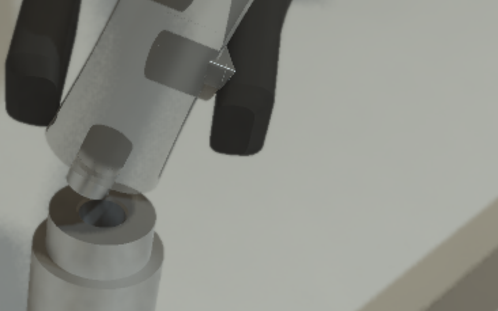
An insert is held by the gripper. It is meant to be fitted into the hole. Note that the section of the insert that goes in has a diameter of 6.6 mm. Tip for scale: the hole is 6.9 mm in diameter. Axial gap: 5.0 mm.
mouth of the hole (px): (102, 211)
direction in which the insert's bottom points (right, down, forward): [-0.39, 0.77, 0.51]
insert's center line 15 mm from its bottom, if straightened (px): (96, 96)
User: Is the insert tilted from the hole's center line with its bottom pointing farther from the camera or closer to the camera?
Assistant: closer
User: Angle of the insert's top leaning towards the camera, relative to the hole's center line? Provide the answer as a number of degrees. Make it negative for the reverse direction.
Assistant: -7
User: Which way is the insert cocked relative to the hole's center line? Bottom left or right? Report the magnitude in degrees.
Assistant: 19 degrees left
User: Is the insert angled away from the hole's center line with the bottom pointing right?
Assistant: no
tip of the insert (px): (86, 186)
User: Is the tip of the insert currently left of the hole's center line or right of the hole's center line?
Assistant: left
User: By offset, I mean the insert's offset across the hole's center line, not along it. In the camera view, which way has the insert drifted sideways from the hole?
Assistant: To the left
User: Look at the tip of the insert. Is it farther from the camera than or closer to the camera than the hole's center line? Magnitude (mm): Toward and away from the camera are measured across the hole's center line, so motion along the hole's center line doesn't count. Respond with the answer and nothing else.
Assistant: 1.2 mm closer
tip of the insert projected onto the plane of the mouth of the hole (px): (83, 214)
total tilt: 20 degrees
